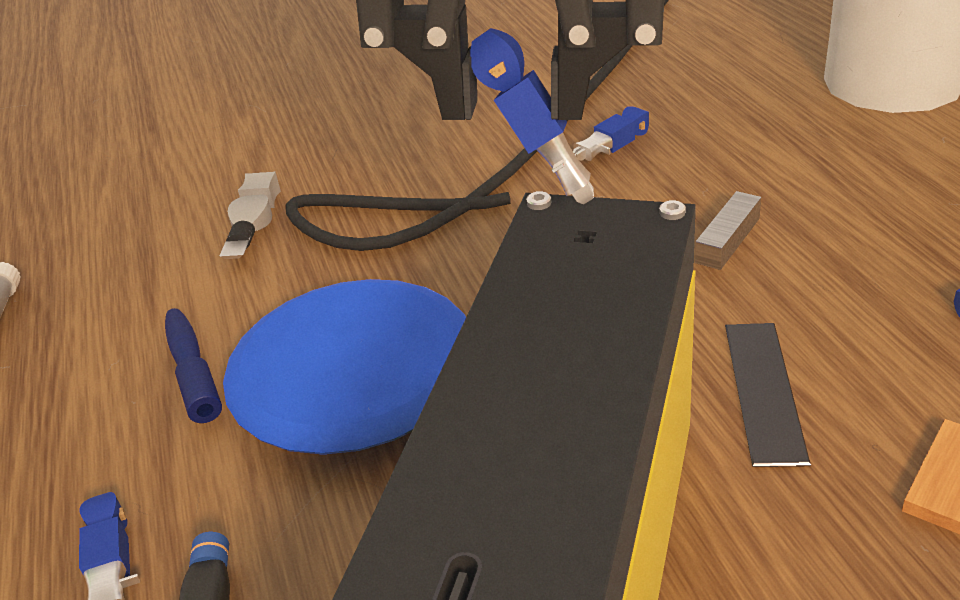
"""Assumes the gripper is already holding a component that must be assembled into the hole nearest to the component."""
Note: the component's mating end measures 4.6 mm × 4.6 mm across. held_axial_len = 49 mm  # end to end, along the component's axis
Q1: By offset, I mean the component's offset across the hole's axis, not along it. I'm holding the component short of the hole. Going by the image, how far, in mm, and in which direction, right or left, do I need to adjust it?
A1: 1 mm, left

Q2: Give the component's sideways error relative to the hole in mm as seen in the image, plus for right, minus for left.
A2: +1 mm

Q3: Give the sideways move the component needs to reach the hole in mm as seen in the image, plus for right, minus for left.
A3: -1 mm

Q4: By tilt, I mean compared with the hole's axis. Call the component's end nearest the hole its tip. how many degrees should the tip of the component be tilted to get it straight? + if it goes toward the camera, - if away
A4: -19°

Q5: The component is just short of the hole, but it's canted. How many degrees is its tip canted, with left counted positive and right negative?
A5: -29°

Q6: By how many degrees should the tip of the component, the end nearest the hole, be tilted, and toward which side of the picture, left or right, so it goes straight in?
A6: 29° to the left

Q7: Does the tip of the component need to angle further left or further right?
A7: Further left
